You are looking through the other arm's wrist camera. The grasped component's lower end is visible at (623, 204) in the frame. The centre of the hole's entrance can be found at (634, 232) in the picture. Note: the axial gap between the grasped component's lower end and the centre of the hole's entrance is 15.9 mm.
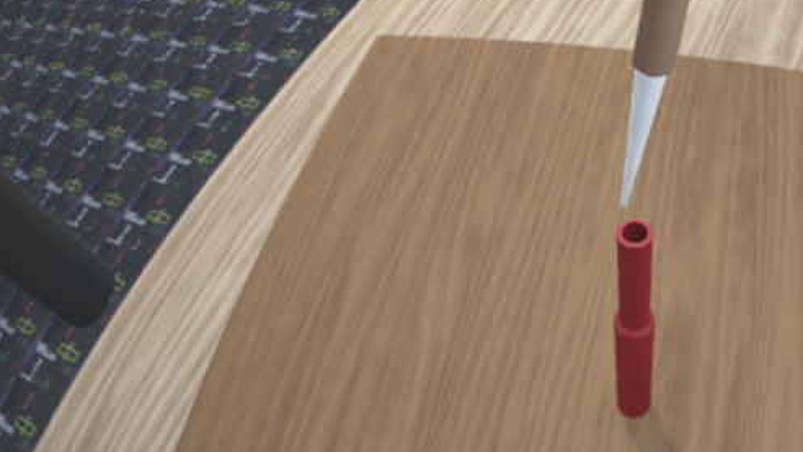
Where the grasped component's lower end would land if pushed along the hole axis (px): (624, 240)
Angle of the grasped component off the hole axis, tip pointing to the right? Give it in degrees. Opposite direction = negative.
-9
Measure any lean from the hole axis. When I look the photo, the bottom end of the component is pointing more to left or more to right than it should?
left
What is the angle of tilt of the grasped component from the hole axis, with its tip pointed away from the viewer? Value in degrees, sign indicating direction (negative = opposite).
-4
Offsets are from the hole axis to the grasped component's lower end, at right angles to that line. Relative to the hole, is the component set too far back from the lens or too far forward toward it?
Too far forward toward the lens, 3 mm.
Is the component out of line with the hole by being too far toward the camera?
Yes
